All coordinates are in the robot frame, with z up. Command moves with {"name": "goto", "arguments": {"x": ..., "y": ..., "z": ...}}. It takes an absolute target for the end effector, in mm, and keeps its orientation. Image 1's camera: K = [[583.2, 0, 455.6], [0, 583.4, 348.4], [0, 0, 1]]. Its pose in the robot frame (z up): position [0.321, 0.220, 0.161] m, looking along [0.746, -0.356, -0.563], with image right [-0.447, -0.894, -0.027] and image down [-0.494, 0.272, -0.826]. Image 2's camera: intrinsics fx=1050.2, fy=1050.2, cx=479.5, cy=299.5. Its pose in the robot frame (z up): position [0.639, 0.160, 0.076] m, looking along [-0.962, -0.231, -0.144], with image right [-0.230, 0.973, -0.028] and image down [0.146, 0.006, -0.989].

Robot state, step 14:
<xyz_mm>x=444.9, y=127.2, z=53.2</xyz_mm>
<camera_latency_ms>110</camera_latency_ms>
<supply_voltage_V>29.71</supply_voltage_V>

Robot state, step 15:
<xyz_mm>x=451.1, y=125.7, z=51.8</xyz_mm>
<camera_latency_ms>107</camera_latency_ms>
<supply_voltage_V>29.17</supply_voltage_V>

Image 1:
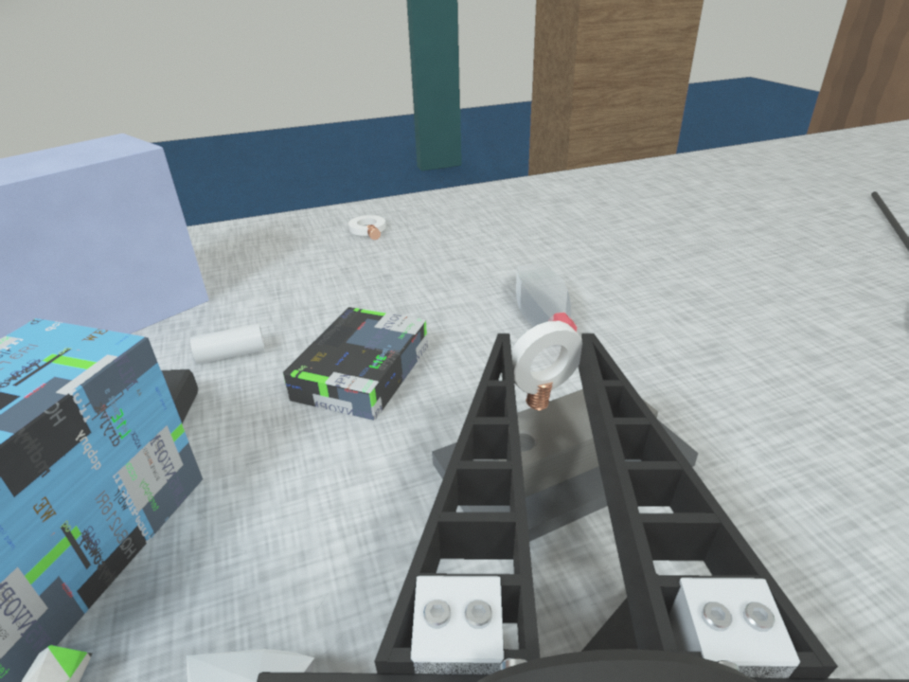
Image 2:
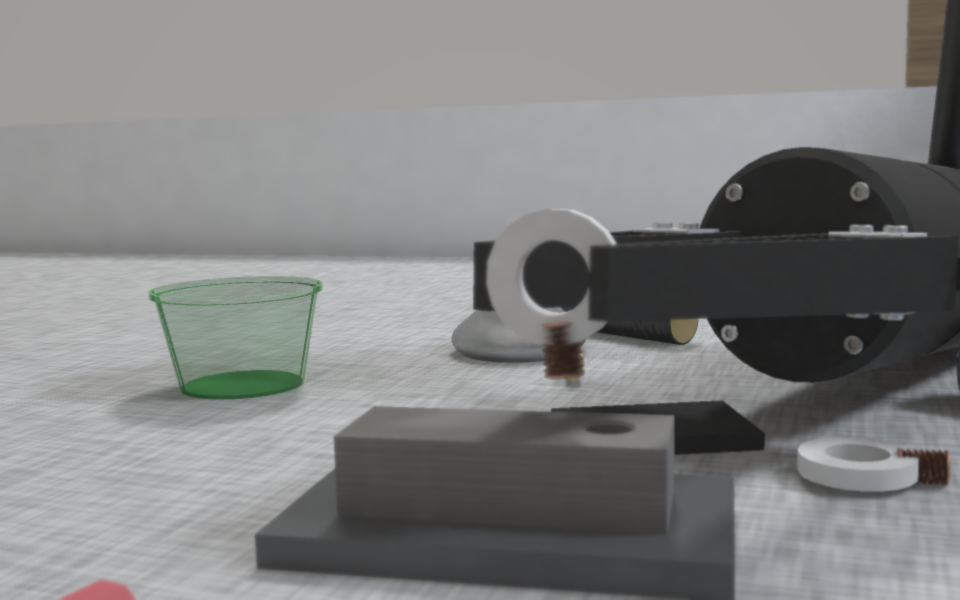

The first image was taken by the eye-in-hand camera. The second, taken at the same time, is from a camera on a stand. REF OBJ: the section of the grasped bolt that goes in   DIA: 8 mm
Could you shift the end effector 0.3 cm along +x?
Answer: {"name": "goto", "arguments": {"x": 454.1, "y": 125.7, "z": 51.8}}
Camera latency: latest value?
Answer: 107 ms
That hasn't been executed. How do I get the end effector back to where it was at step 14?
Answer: {"name": "goto", "arguments": {"x": 444.9, "y": 127.2, "z": 53.2}}
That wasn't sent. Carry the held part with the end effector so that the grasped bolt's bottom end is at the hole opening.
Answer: {"name": "goto", "arguments": {"x": 447.2, "y": 133.5, "z": 41.1}}
